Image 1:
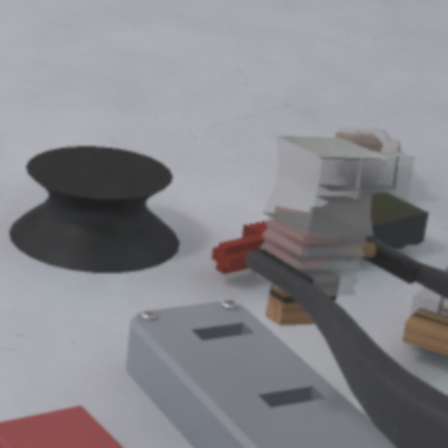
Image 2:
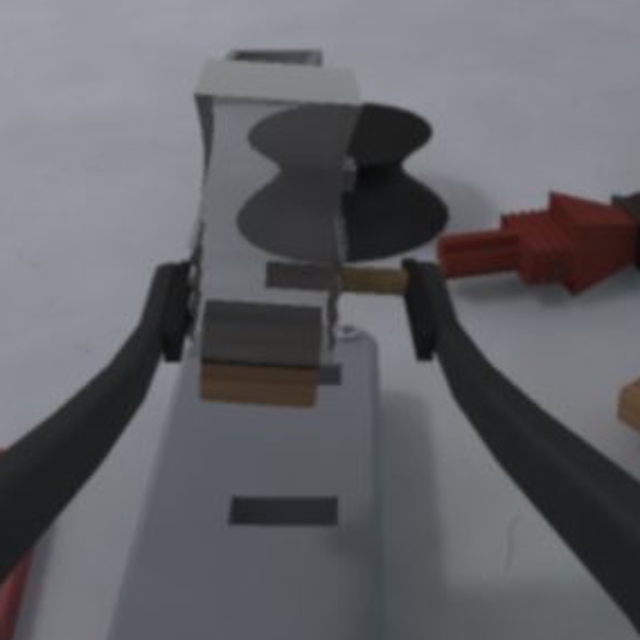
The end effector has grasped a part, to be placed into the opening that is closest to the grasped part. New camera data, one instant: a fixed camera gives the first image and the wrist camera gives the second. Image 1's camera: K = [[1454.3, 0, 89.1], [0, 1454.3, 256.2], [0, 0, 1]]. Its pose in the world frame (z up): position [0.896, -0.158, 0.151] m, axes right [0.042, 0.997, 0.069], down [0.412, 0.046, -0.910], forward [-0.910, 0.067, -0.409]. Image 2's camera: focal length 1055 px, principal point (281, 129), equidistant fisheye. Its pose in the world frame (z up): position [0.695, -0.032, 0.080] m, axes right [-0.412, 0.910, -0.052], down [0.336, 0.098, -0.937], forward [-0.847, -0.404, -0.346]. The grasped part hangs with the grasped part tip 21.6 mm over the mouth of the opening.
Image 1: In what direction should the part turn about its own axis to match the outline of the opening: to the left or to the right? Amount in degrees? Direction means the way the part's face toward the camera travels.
3° left
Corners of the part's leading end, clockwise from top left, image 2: (205, 379), (311, 386), (312, 408), (201, 401)
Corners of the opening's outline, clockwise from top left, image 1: (257, 394), (312, 385), (326, 398), (270, 407)
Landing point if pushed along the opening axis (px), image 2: (267, 517)
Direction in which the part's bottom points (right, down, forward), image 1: [-0.14, 0.95, 0.29]
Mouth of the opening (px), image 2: (283, 510)
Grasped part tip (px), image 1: (298, 320)
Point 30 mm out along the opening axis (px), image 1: (307, 284)
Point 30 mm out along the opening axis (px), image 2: (271, 334)
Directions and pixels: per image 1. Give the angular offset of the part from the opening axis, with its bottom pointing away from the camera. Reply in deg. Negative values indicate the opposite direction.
-8
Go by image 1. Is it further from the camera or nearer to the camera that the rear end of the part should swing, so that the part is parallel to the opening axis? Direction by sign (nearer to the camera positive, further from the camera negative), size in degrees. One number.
8
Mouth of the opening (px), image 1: (291, 396)
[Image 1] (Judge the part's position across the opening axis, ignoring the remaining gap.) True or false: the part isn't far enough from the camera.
True
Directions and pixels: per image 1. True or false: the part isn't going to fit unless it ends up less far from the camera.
False
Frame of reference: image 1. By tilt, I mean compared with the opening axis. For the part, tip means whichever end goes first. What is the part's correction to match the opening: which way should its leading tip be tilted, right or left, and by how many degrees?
Right, 3 degrees
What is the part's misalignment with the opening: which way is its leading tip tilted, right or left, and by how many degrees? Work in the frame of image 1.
Left, 3 degrees
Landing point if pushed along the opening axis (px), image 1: (286, 400)
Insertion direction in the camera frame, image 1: [-0.07, 0.91, 0.41]
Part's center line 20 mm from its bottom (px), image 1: (313, 239)
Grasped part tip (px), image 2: (257, 394)
